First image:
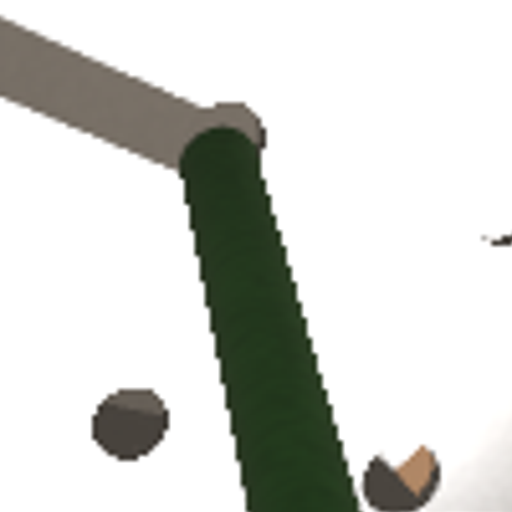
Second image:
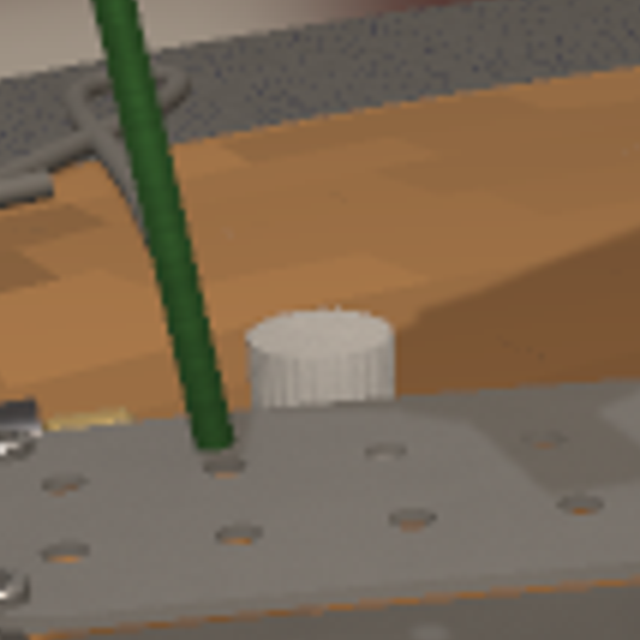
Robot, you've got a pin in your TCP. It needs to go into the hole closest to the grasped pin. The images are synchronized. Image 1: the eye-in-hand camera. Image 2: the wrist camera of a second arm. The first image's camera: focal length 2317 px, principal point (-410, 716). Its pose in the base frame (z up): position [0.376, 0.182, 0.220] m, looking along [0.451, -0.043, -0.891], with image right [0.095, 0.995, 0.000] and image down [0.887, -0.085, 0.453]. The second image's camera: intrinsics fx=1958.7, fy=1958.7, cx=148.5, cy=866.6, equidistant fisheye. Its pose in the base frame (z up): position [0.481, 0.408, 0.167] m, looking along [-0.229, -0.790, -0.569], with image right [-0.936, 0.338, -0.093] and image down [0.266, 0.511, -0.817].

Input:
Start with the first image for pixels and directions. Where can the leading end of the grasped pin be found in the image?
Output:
(218, 164)
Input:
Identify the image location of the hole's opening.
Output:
(224, 142)
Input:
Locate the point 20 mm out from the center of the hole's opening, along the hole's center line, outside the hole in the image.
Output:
(317, 231)
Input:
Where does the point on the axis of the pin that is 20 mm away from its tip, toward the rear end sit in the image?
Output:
(249, 291)
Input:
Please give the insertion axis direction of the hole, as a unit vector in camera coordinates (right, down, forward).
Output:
[0.00, -0.45, 0.89]
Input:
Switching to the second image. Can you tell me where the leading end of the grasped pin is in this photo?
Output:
(215, 445)
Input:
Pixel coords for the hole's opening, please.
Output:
(225, 466)
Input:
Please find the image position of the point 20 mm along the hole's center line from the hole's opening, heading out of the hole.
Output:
(211, 298)
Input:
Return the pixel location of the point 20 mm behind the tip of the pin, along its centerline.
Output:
(176, 274)
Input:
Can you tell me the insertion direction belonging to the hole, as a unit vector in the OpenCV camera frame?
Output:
[0.09, 0.82, 0.57]
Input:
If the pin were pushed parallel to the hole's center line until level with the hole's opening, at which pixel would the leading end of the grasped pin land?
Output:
(217, 465)
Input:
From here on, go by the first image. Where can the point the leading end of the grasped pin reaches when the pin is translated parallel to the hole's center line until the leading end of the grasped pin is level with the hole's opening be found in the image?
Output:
(209, 154)
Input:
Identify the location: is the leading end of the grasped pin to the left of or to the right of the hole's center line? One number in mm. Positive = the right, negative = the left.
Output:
-1
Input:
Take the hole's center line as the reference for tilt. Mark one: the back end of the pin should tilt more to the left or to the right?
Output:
right
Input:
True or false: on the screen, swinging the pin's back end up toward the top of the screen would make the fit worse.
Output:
False
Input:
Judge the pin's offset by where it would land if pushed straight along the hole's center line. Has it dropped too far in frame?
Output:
Yes
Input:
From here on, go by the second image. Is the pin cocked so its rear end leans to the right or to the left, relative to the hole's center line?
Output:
left
